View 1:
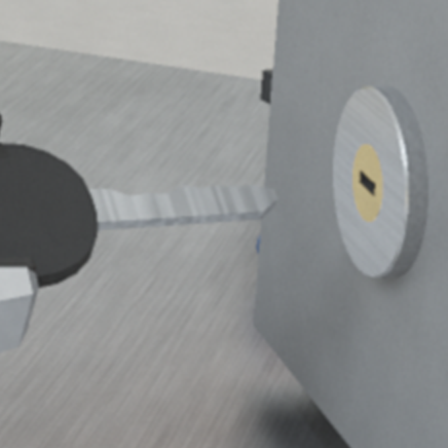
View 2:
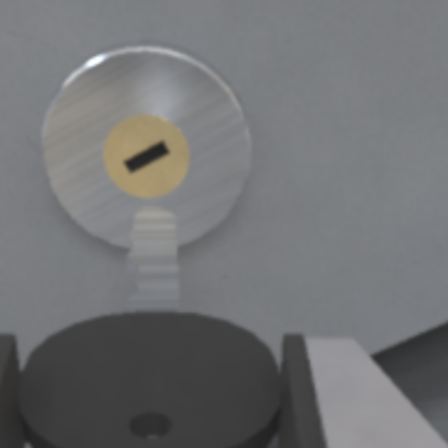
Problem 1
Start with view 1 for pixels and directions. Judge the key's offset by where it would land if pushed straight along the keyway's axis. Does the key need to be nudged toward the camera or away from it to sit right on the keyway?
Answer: Toward it
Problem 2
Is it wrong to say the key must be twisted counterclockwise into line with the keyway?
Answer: No
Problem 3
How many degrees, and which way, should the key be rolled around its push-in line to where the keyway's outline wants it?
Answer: 28° counterclockwise.
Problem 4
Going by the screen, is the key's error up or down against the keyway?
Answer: The error is down on the screen.
